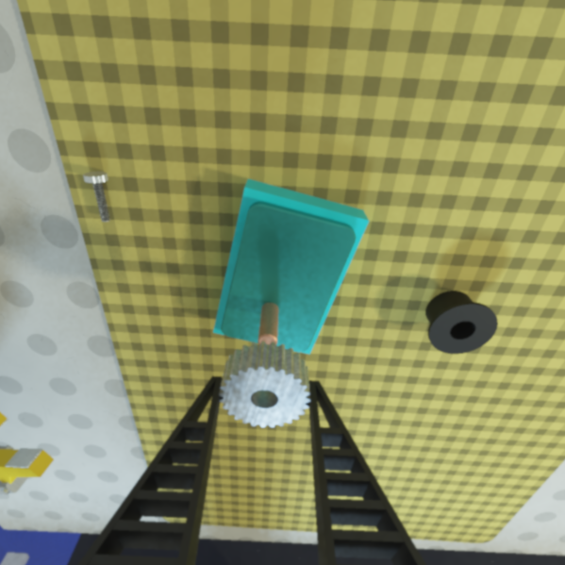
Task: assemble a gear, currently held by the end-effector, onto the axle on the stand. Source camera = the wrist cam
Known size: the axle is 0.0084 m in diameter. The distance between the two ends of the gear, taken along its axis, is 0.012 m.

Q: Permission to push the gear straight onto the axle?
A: Yes. It's lined up and straight, so guide it straight on.
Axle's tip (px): (267, 342)
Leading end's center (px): (266, 372)
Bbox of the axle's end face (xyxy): [259, 336, 275, 348]
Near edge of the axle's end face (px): (268, 336)
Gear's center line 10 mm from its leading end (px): (264, 393)
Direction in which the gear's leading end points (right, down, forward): [0.04, -0.53, 0.85]
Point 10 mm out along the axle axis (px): (266, 359)
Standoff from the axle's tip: 17.1 mm
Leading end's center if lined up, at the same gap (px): (265, 372)
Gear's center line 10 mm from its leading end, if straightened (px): (264, 393)
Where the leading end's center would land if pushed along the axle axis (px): (268, 342)
